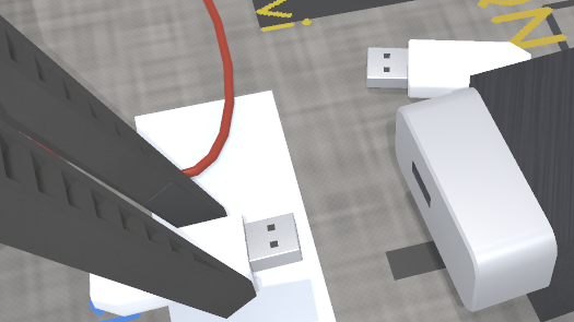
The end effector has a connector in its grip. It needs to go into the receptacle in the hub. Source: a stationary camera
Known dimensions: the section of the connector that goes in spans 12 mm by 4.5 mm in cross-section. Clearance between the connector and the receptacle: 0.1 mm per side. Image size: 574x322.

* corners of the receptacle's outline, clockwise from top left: (412, 159), (430, 197), (429, 208), (411, 170)
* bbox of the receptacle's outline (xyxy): [411, 159, 430, 208]
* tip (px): (298, 236)
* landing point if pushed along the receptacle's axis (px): (425, 197)

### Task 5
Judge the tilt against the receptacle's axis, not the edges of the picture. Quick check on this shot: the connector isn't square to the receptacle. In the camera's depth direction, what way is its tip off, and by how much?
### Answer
Toward the camera, 10°
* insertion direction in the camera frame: [0.92, -0.26, 0.30]

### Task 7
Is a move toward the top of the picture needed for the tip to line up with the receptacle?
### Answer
yes

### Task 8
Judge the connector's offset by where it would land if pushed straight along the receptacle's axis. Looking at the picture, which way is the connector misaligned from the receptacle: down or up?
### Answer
Down
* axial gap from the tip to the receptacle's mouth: 0.0327 m
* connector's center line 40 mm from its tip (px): (129, 276)

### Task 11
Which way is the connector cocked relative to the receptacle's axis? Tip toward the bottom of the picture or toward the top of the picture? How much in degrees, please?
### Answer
down, 3°

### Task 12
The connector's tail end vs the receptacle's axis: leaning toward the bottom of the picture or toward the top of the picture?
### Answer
up

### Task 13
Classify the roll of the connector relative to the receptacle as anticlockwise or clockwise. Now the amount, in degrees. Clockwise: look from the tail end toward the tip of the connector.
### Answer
anticlockwise, 9°
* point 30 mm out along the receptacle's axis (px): (304, 219)
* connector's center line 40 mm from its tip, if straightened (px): (128, 287)
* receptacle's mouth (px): (421, 184)
